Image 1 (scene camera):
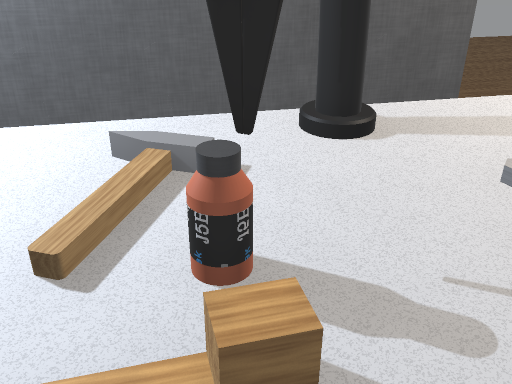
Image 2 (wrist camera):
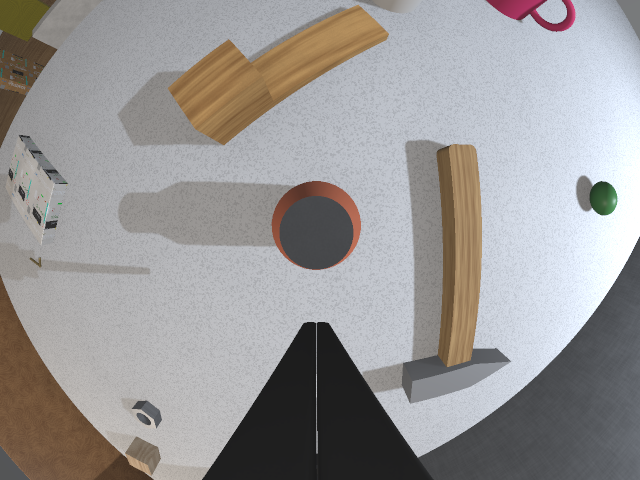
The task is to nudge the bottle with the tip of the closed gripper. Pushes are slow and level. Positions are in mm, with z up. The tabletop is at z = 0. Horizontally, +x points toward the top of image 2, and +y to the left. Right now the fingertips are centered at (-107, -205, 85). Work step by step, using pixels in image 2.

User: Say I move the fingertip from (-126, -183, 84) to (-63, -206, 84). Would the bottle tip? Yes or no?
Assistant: Center of mass: (316, 222)
Path: (269, 359) to (318, 224)
The push is 84 mm up, and the edge of the base is 21 mm past the center of mass.
Tipping takes table friction over about 0.2, and most tables have more.
Answer: Yes
